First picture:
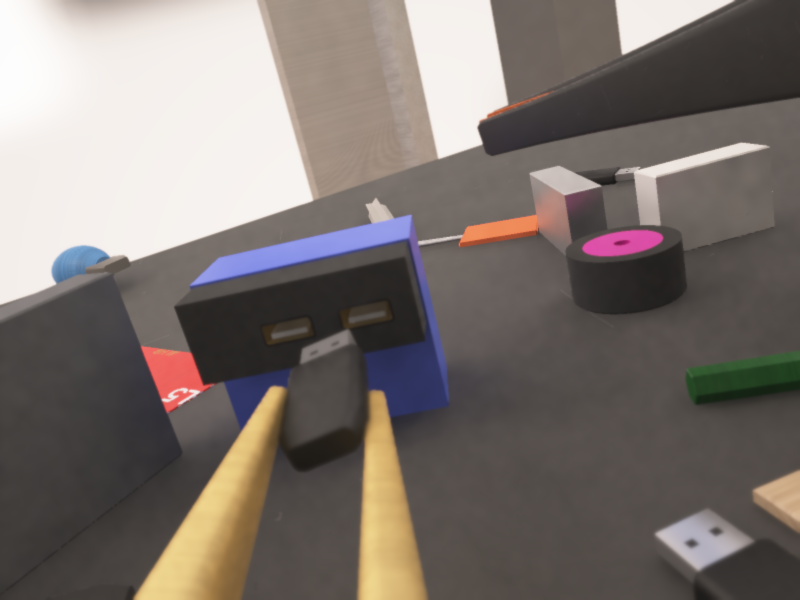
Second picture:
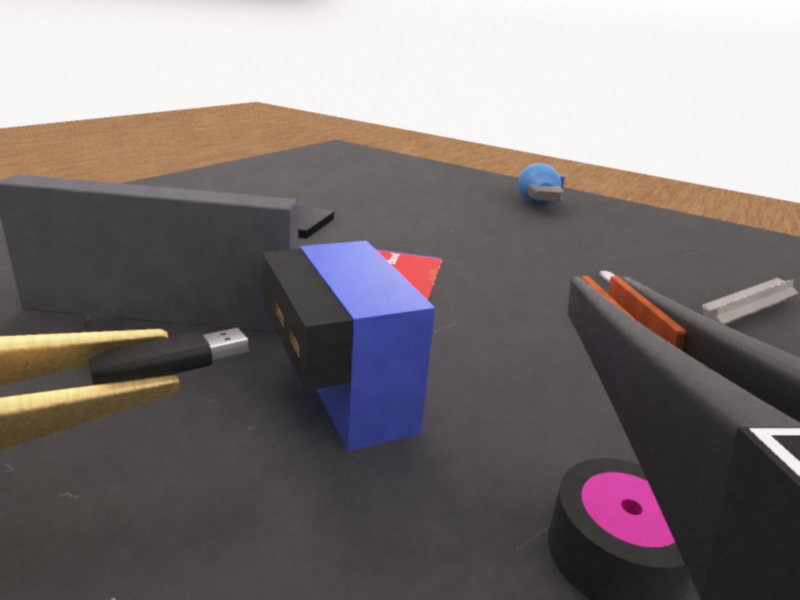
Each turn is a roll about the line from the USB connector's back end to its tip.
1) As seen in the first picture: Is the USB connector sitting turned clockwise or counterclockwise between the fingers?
Counterclockwise
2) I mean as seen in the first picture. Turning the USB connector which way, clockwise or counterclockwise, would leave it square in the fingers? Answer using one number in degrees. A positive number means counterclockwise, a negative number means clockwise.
-26
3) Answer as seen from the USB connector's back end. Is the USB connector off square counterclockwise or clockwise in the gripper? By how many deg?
Counterclockwise, 26 degrees
